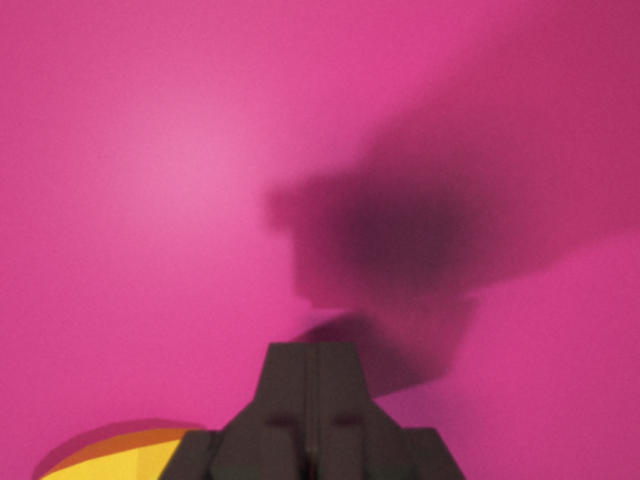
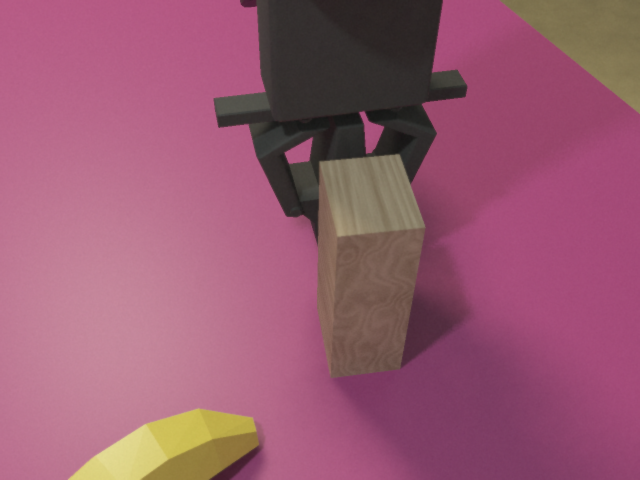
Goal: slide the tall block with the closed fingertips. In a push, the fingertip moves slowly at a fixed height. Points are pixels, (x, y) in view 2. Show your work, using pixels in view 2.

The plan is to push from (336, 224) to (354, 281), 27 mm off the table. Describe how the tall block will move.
Center of mass: (362, 273)
The line of the push goes through the center of mass.
That leaves almost no lever to turn it.
Answer: It slides along with almost no turn.
